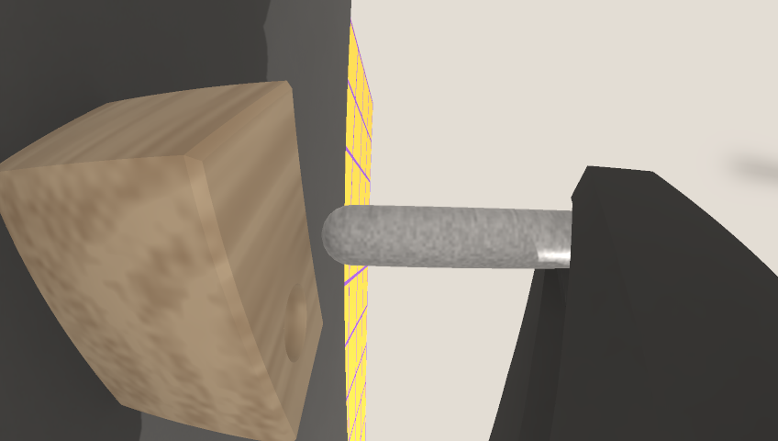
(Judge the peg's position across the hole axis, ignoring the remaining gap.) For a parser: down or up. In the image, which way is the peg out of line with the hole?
up
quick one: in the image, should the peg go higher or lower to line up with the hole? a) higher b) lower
b
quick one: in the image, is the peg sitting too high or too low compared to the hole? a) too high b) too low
a
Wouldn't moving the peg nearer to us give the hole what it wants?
Yes
